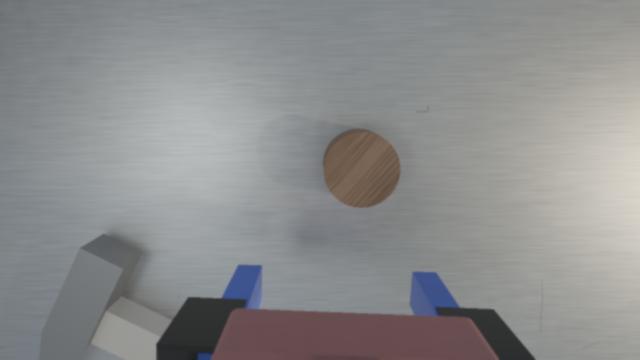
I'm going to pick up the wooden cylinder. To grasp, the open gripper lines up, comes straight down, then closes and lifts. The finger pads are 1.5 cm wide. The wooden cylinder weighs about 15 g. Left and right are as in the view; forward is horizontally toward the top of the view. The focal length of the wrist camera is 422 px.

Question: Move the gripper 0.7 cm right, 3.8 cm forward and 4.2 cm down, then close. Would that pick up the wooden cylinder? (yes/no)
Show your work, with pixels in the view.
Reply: Open fingertips: (285, 176) and (410, 182)
Their height above the table: 1.1 cm
Way in: clear.
The fingers overlap it by 1.4 cm from their tips.
Width at the pads: 3.5 cm
Once gripped, the pads press on it head-on.
Weight: about 15 g
Center of mass: (359, 166), 0.7 cm horizontally from the middle of where it's gripped
The pads can hold that.
Answer: yes
